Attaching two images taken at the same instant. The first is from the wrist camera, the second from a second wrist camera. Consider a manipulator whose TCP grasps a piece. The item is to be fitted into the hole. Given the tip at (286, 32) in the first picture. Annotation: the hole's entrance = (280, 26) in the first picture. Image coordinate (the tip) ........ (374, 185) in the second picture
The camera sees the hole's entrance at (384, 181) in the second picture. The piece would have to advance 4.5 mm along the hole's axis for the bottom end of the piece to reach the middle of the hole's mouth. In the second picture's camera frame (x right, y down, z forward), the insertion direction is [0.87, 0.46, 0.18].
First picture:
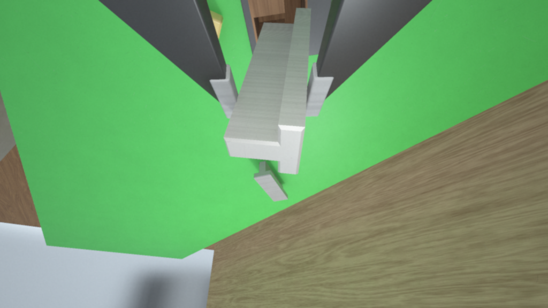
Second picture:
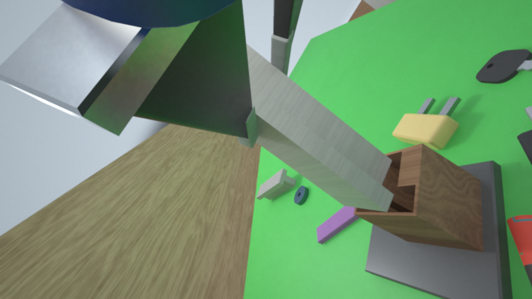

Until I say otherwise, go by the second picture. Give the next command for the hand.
Swing the piece's rear end 8° toward the bottom of the picture and 3° toward the viewer, pivoting on its tip. Twist it 7° anticlockwise, as seen from its rear end. Shift the piece 5 mm toward the top of the picture. Then guide it straight in.
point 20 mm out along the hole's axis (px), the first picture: (281, 39)
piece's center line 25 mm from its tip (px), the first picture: (283, 48)
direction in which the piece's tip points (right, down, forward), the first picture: [0.12, -0.80, 0.59]
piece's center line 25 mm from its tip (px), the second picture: (343, 161)
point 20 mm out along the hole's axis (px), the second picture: (358, 167)
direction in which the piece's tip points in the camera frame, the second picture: [0.80, 0.58, 0.15]
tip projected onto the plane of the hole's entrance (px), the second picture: (380, 188)
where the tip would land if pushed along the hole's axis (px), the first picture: (285, 29)
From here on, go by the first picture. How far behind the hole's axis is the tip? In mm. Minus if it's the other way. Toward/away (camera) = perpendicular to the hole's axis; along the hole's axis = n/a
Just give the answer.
3
